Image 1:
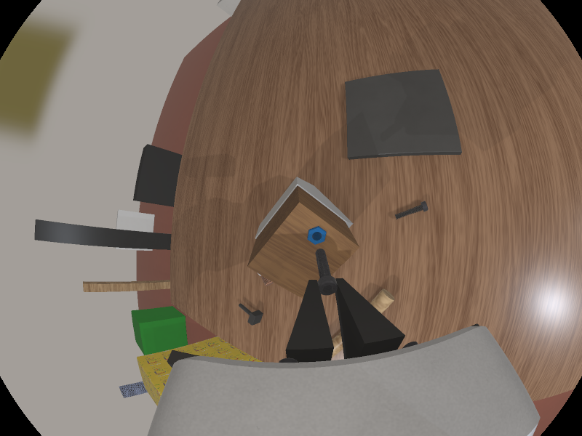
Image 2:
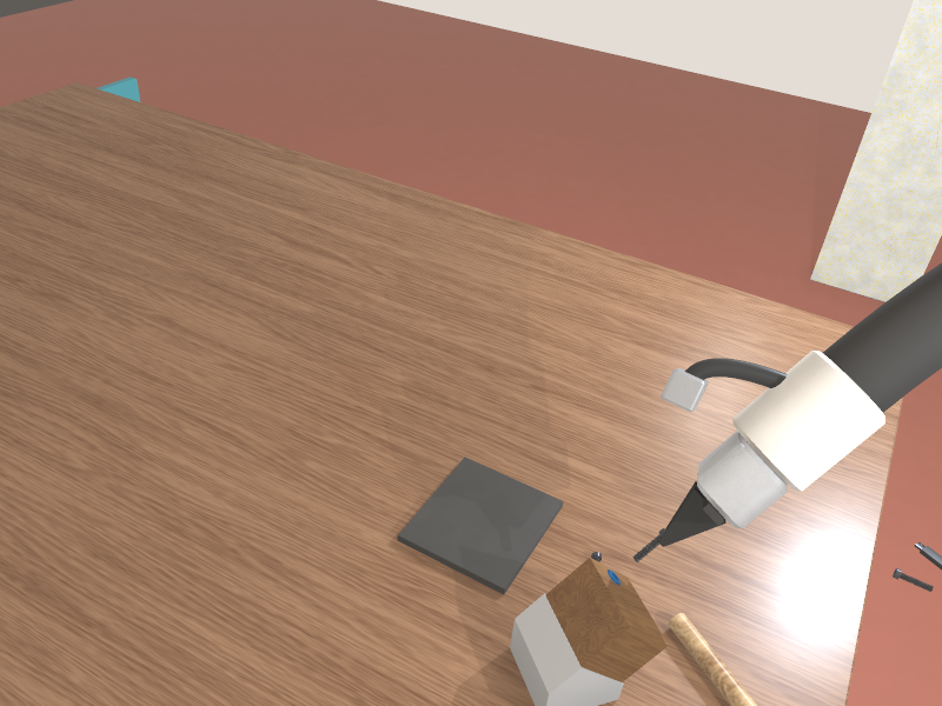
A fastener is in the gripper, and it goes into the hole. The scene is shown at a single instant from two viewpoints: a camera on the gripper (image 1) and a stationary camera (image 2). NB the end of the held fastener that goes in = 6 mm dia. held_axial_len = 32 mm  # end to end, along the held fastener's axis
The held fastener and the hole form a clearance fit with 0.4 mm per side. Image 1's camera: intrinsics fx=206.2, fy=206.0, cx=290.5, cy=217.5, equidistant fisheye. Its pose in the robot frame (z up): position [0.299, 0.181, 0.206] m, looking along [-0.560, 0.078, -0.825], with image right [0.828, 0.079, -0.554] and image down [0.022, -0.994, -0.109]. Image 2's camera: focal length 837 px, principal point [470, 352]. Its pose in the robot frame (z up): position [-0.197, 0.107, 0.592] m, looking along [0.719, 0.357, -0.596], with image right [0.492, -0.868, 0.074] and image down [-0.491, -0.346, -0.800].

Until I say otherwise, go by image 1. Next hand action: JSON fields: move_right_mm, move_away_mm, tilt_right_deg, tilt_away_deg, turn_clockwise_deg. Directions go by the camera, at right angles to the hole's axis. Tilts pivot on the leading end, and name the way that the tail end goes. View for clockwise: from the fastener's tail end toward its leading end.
{"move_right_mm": 0.3, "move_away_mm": 0.0, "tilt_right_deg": 0, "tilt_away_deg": 0, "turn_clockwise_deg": 0}
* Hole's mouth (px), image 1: [317, 236]
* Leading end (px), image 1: [320, 252]
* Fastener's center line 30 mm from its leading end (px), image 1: [327, 285]
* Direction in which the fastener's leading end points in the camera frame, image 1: [0.01, -0.38, 0.92]
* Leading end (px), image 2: [635, 559]
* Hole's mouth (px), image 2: [615, 576]
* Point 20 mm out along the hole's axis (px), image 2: [634, 560]
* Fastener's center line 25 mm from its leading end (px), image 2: [659, 538]
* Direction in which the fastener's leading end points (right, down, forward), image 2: [-0.70, 0.68, 0.22]
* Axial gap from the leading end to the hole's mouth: 21 mm
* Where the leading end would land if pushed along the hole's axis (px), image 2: [615, 576]
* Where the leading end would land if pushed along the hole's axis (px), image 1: [316, 236]
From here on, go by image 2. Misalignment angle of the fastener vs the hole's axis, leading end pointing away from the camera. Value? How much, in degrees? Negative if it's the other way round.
0
